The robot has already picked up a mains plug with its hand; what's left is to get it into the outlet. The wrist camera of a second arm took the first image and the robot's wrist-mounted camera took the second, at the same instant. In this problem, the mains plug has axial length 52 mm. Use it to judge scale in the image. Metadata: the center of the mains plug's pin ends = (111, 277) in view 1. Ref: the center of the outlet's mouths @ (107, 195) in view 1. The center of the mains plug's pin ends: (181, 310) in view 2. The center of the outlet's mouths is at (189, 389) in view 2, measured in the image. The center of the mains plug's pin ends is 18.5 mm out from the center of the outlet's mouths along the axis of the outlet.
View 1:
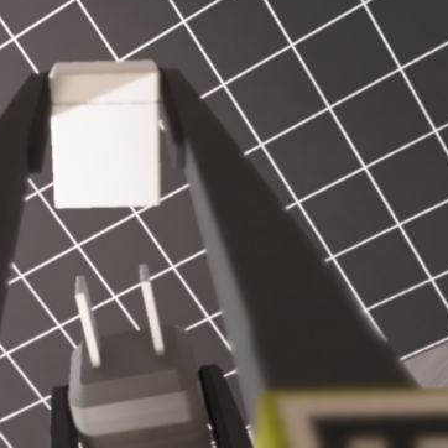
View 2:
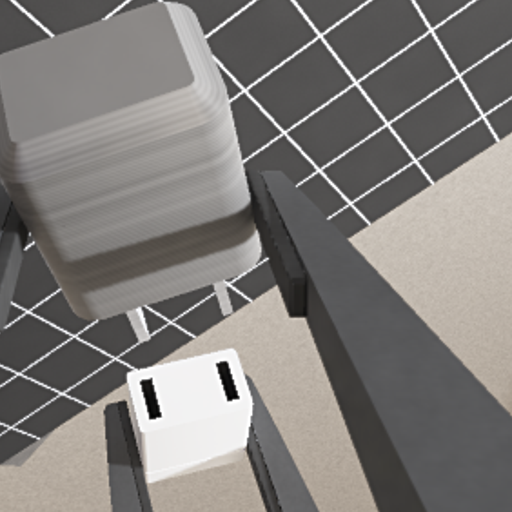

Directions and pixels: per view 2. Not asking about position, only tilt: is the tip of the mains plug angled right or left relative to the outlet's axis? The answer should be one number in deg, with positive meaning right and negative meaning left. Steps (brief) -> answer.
Tip at (181, 310)
50 mm back along its center line: (96, 84)
If it were straight, that would be at (184, 82)
The difference has a component of 88.3 px left
At about 9.39 px/mm, that's 88.3 / 9.39 = 9.4 mm
Its back end leans asin(9.4 / 50) = 11° that way, so its tip points right
Final answer: 11
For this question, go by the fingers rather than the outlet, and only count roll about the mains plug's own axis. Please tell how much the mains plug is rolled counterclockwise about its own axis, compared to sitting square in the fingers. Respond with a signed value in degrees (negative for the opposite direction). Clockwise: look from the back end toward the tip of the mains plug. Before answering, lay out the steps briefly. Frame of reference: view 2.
Across its tip, its midline runs from (135, 325) to (227, 296)
Square in the fingers, that would run from (134, 317) to (229, 304)
So it's rolled about 11° counterclockwise
Final answer: 11
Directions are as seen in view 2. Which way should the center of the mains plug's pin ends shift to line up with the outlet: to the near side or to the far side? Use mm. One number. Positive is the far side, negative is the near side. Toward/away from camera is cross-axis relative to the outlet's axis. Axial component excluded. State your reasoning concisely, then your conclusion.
View 2: tip at (181, 310), outlet at (189, 389)
View 1: tip at (111, 277), outlet at (107, 195)
Let g be the gap along the axis, d the offset away from view 2's camera, and s the offset to the right in view 2
s ≈ -1.4 mm
In view 2 it looks 11.2 mm out along the axis: 0.4 g + 0.91 d + 0.01 s = 11.2
In view 1 it looks 15.7 mm out along the axis: 0.93 g - 0.35 d + 0.1 s = 15.7
Solving: g = 18.6 mm, d = 4.1 mm
Final answer: -4.1
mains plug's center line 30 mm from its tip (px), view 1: (141, 405)
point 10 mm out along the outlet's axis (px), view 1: (109, 246)
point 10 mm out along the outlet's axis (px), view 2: (189, 362)
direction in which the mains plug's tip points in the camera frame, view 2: [0.23, 0.60, 0.77]
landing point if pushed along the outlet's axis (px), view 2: (180, 365)
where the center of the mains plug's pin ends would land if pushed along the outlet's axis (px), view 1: (109, 187)
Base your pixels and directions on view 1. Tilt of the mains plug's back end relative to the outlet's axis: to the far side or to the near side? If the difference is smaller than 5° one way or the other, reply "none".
none
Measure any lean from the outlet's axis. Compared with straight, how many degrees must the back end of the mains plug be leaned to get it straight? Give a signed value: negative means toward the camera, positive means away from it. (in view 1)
-3°
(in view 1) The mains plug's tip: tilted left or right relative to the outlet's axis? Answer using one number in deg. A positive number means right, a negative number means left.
-10
